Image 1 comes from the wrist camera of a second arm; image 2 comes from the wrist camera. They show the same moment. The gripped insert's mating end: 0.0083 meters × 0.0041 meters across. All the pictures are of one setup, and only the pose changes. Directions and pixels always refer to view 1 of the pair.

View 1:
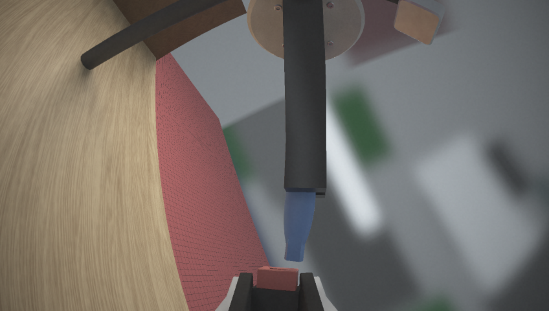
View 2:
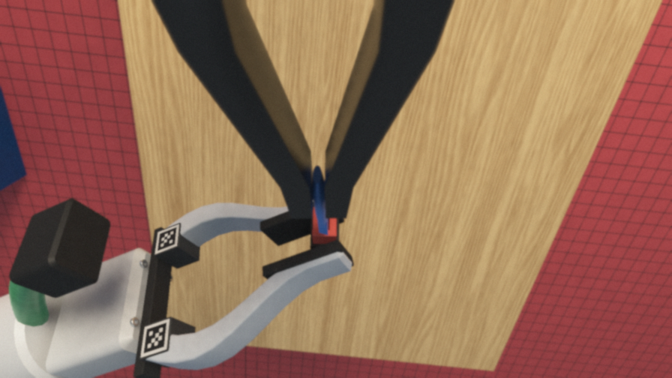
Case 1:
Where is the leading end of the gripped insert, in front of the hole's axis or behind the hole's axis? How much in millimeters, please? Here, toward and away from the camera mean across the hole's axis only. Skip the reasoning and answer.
in front, 0.8 mm

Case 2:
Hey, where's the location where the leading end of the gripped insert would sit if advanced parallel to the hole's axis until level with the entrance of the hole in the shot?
[292, 269]

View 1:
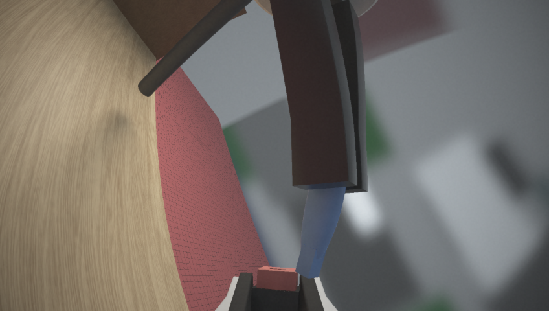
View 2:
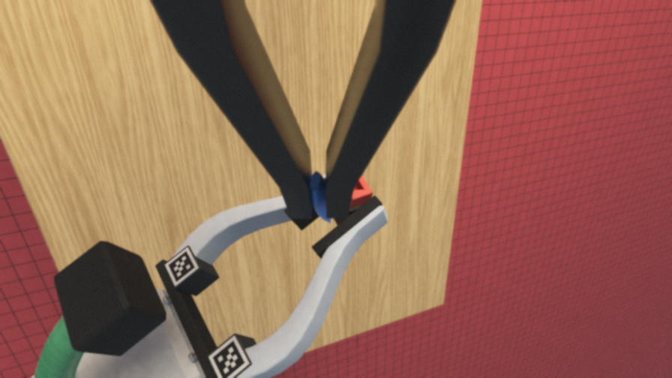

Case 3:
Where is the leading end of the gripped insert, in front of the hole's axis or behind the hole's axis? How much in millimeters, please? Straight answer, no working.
in front, 22.3 mm

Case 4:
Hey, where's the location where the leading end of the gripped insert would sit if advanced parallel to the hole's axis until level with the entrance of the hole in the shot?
[304, 277]

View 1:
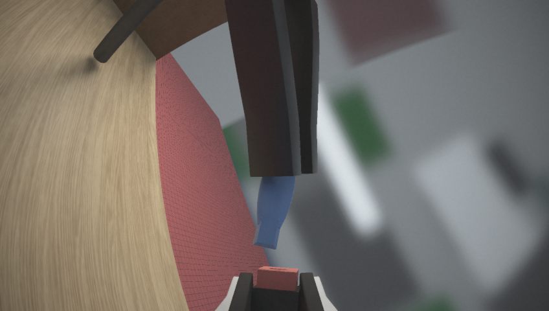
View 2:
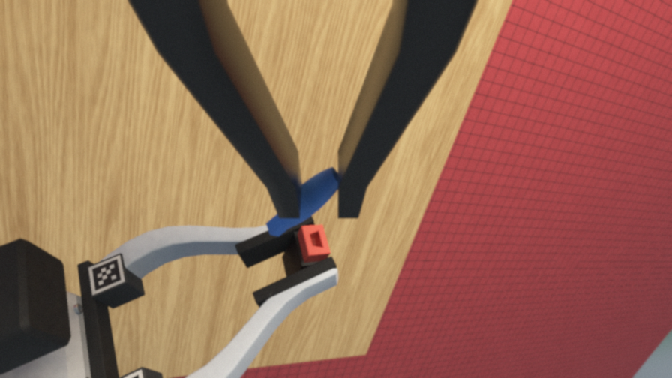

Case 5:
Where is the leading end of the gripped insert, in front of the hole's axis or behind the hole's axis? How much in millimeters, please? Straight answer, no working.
in front, 23.2 mm

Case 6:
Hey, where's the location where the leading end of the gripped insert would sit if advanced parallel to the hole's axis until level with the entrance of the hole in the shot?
[262, 275]

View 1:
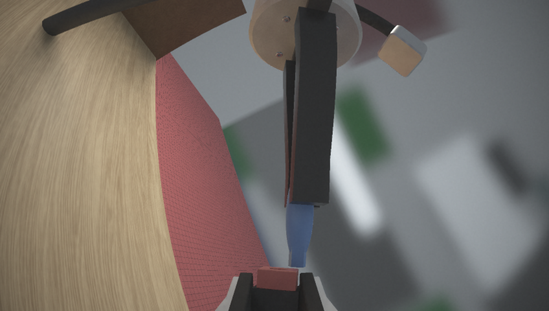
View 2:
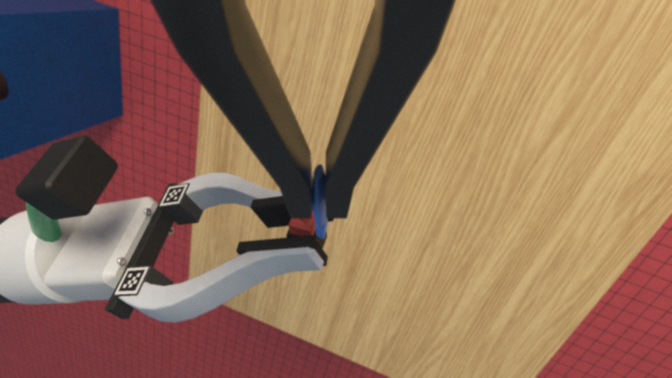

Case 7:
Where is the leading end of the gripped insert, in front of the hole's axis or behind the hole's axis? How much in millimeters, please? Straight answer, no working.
behind, 9.6 mm

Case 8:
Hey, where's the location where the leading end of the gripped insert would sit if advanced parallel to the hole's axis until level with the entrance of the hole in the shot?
[296, 267]

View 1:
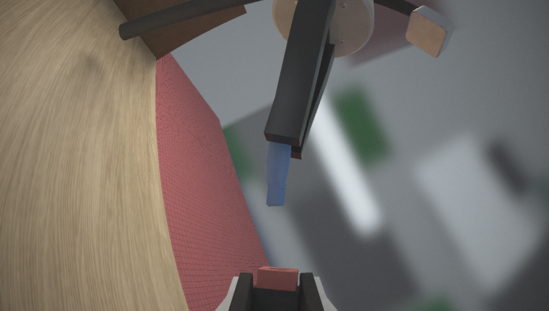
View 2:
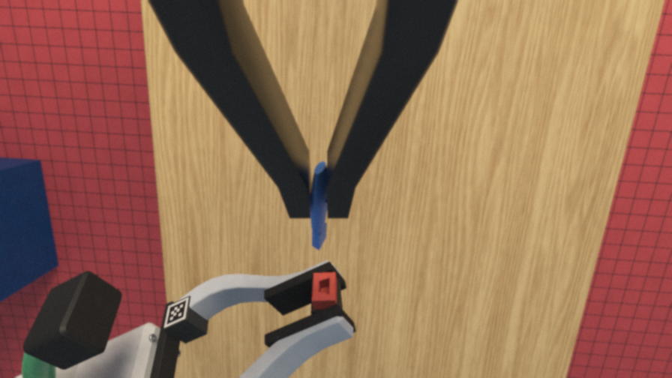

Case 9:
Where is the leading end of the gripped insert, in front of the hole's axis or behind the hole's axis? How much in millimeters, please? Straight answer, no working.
behind, 0.7 mm

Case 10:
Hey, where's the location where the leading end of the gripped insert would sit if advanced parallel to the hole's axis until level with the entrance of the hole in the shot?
[269, 267]

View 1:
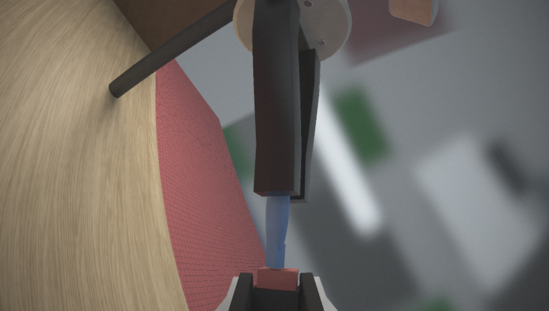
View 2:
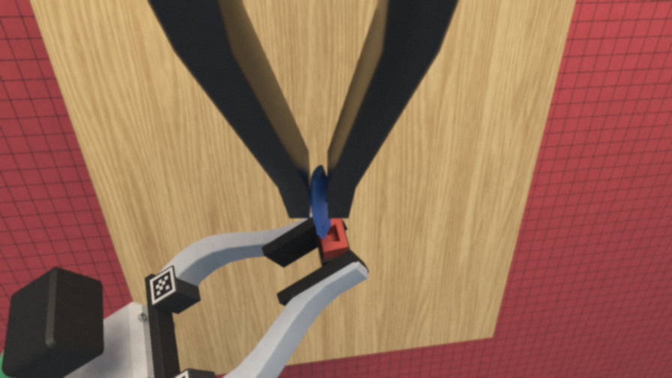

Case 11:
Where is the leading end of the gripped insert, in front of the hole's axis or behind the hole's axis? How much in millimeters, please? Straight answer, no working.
in front, 3.4 mm

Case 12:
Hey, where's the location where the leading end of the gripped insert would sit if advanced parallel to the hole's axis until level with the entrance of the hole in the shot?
[273, 269]
